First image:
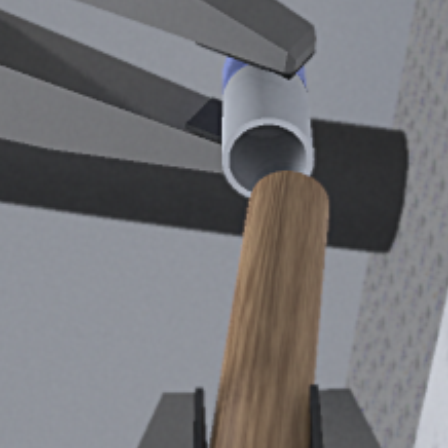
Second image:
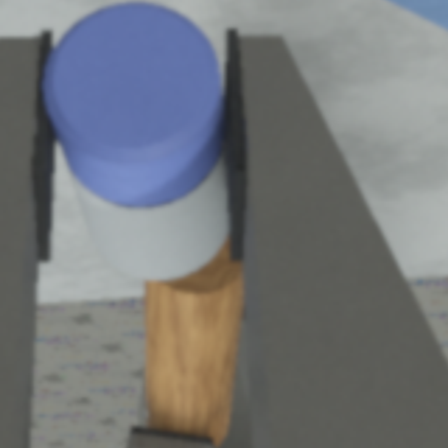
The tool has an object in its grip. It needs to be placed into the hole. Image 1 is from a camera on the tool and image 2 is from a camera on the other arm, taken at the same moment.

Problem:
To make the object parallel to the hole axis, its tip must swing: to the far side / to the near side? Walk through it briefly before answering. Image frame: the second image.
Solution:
Tip at (196,245)
50 mm back along its center line: (189,378)
If it were straight, that would be at (213,349)
The difference has a component of 25.7 px to the near side
At about 6.35 px/mm, that's 25.7 / 6.35 = 4.0 mm
Its back end leans asin(4.0 / 50) = 5° that way, so its tip points to the far side
Answer: near side

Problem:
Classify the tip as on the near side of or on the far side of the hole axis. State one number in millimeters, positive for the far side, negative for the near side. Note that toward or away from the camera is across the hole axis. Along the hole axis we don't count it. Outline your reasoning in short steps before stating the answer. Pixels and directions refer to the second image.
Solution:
The second image: tip at (196,245), hole at (159,209)
The first image: tip at (289,205), hole at (267,160)
Let g be the gap along the axis, d the offset away from the second image's camera, and s the offset to the right in the second image
s ≈ 3.7 mm
In the second image it looks 5.3 mm out along the axis: 0.35 g - 0.94 d + 0.03 s = 5.3
In the first image it looks 7.5 mm out along the axis: 0.48 g + 0.31 d - 0.82 s = 7.5
Solving: g = 20.6 mm, d = 2.1 mm
Answer: 2.1

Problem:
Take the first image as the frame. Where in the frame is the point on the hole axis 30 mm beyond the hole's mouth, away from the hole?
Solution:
(271,250)

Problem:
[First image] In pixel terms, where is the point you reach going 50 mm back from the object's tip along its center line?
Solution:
(264,408)

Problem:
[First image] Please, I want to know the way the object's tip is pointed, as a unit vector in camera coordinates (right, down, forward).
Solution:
[0.08, -0.70, 0.71]

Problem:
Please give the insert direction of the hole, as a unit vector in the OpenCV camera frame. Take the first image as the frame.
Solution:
[-0.03, -0.67, 0.75]

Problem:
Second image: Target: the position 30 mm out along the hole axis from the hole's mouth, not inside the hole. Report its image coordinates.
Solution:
(175,287)

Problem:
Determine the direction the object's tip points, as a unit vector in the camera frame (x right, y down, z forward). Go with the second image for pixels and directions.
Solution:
[0.00, -0.46, -0.89]

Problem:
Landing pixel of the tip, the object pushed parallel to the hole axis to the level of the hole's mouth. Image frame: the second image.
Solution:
(187,187)

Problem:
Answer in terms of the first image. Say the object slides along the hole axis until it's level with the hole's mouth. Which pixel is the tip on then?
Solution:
(285,146)

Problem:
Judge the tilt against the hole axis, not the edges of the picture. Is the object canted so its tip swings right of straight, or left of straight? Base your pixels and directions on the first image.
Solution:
Right

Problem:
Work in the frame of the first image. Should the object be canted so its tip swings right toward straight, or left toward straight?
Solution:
Left
